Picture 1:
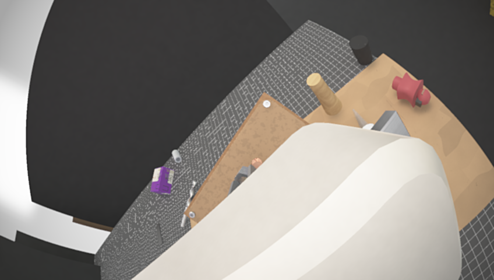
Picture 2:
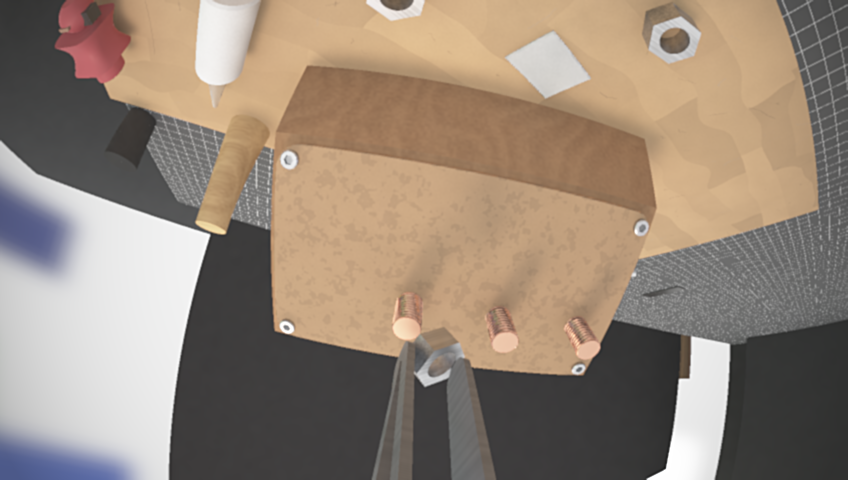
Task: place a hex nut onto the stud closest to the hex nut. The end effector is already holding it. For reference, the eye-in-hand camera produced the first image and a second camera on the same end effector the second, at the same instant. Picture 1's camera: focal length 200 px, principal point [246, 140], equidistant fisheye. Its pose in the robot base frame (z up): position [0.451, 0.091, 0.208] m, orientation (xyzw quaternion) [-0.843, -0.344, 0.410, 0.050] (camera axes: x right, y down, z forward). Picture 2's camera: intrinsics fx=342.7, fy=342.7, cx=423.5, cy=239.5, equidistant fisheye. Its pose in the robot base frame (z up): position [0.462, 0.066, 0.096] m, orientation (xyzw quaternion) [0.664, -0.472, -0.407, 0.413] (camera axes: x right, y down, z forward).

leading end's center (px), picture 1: [248, 174]
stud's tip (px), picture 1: [256, 167]
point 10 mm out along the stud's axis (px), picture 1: [256, 170]
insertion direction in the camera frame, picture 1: [0.05, -0.09, 1.00]
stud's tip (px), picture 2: [406, 329]
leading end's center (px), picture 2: [426, 348]
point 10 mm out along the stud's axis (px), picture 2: [404, 348]
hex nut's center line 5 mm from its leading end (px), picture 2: [435, 358]
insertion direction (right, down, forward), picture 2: [0.03, -0.37, 0.93]
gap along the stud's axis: 5.2 mm
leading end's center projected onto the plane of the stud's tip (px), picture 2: [427, 338]
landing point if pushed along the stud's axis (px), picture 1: [249, 172]
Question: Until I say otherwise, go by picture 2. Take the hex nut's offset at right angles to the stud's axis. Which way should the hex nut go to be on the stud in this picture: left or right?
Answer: left
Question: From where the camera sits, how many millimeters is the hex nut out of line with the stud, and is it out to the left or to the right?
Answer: 7.0 mm, to the right
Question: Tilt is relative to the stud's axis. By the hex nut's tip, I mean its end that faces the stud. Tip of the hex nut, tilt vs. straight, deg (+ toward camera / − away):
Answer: 6.1°
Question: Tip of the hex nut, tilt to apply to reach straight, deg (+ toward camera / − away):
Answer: -6.1°
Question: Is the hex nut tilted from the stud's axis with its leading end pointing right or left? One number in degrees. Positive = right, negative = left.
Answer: -34.3
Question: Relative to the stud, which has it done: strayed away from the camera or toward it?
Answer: away
